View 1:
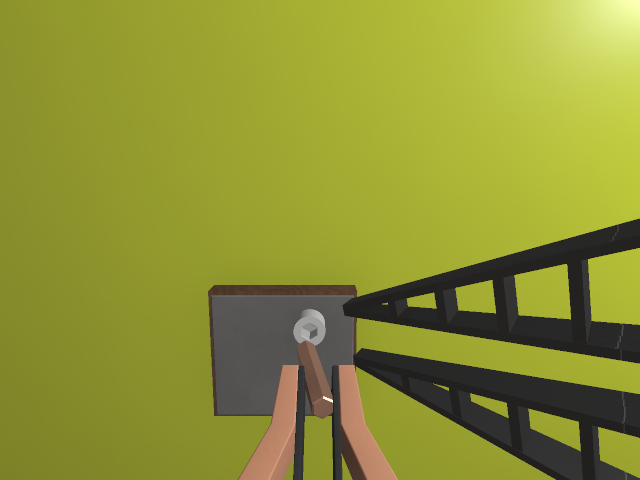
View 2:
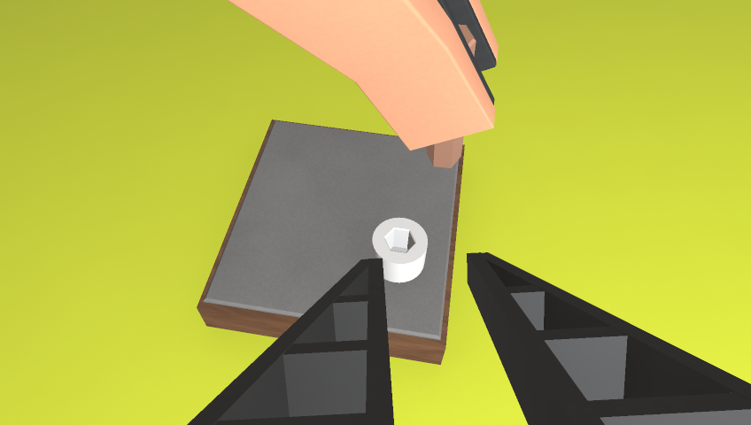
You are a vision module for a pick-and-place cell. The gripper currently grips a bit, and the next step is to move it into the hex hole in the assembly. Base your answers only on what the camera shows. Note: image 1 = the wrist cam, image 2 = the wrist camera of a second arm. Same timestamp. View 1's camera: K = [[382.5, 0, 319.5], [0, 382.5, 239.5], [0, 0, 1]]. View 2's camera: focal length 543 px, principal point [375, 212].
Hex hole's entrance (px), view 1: [309, 331]
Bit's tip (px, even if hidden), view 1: [305, 348]
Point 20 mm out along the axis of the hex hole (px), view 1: [308, 350]
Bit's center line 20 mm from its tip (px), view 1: [313, 377]
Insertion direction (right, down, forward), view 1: [0.00, -0.16, 0.99]
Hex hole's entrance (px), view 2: [400, 240]
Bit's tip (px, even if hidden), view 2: [443, 155]
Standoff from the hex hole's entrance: 36 mm
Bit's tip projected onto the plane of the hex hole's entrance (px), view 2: [428, 242]
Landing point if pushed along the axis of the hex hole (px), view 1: [308, 316]
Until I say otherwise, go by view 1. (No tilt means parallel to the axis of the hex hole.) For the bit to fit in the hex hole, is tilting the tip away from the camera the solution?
Yes
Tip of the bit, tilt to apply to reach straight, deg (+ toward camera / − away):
-3°
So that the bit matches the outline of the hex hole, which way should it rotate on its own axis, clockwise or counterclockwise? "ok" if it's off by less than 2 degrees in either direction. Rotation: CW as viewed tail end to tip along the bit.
ok
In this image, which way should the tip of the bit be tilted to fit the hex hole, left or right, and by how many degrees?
Right, 11 degrees
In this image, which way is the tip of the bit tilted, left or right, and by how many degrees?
Left, 11 degrees
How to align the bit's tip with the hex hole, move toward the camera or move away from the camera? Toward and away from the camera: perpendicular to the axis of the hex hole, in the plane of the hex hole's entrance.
Away
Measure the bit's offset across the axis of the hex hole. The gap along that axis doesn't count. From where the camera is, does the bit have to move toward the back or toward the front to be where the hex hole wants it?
back
